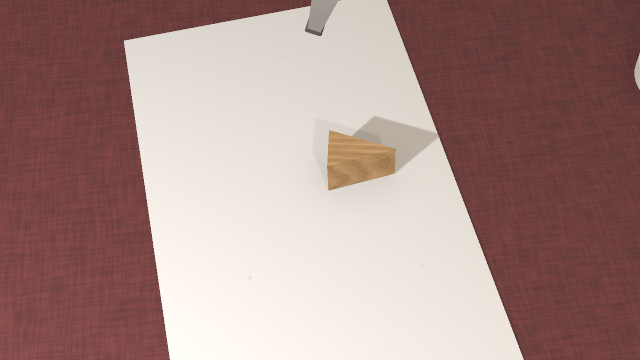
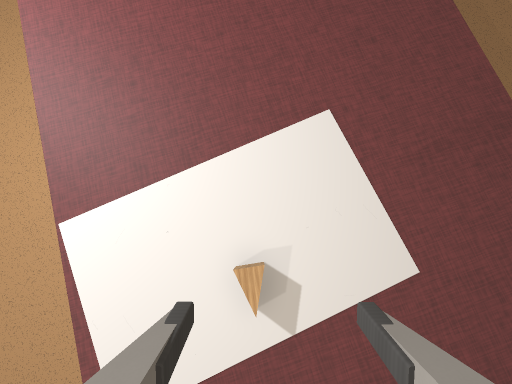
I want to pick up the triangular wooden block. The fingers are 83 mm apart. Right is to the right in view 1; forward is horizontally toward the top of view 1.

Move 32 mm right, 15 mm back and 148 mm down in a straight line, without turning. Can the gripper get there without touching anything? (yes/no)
yes
